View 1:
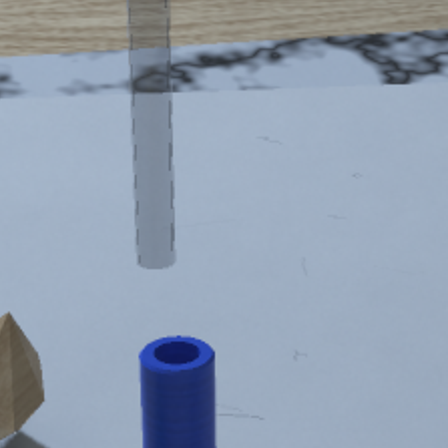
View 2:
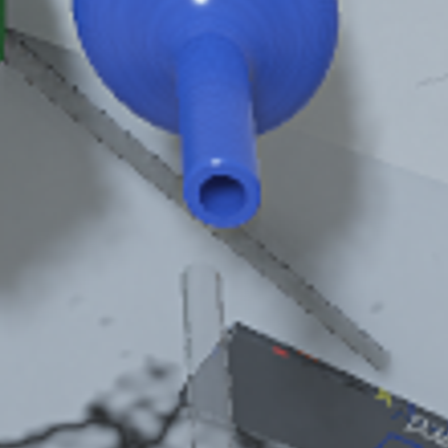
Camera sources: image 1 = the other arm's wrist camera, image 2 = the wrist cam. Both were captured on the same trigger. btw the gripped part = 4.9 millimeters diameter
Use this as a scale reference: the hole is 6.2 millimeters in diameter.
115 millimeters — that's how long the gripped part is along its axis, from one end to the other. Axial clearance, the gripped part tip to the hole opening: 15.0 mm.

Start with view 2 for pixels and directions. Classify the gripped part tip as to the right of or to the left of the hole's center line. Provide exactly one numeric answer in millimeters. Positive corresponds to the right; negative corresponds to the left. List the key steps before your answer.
Tip at [201, 278], hole at [222, 196]
Gap along the axis ≈ 15.0 mm
Pushed straight in, it lands at [196, 207]
Its miss has a component of 26.8 px to the left
Scale that way ≈ 7.79 px/mm
Offset = 26.8 / 7.79 = 3.4 mm
So: -3.4
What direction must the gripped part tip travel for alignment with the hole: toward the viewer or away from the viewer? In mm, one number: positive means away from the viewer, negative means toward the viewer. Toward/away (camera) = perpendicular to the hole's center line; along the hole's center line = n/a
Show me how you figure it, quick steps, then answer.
View 2: tip at [201, 278], hole at [222, 196]
View 1: tip at [155, 260], hole at [176, 352]
Let g be the gap along the axis, d the offset away from view 2's camera, and s the offset to the right in view 2
s ≈ -3.4 mm
In view 2 it looks 9.6 mm out along the axis: 0.55 g + 0.84 d + 0.01 s = 9.6
In view 1 it looks 11.5 mm out along the axis: 0.87 g - 0.44 d + 0.22 s = 11.5
Solving: g = 14.9 mm, d = 1.7 mm
So: -1.7
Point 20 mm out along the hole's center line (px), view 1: [172, 212]
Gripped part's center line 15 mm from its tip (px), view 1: [152, 147]
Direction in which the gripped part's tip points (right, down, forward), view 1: [0.03, 0.84, 0.55]
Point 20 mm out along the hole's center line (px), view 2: [230, 292]
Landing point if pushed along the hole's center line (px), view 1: [159, 365]
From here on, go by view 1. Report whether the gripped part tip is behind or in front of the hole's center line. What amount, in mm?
3.1 mm in front
